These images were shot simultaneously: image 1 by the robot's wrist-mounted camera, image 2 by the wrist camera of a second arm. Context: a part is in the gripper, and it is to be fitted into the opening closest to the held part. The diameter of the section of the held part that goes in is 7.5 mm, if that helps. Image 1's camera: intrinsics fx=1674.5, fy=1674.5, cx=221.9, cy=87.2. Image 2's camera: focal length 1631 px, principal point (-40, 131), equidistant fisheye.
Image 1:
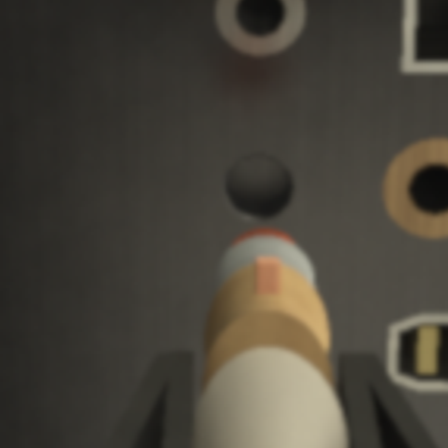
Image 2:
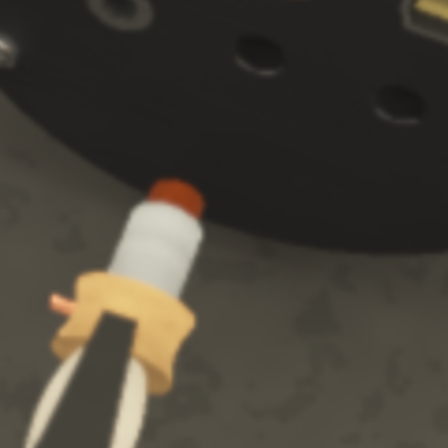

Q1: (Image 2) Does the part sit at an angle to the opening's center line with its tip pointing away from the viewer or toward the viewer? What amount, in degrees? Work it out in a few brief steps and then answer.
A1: If it were straight, the part would be seen about 57° from end-on
It's seen about 57° from end-on
Its tail end leans 57 - 57 = 0°
So: 0°
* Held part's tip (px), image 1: (263, 260)
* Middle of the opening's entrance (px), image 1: (258, 188)
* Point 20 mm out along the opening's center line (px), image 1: (261, 257)
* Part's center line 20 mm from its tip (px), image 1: (266, 350)
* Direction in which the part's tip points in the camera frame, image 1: [0.01, -0.32, 0.95]
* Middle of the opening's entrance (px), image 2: (259, 54)
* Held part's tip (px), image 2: (178, 196)
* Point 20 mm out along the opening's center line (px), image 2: (221, 157)
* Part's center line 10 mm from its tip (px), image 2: (155, 253)
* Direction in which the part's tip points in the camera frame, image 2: [0.38, -0.76, 0.53]
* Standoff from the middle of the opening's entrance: 28.7 mm
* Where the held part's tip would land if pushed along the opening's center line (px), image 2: (236, 46)
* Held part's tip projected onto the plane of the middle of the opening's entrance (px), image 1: (258, 160)
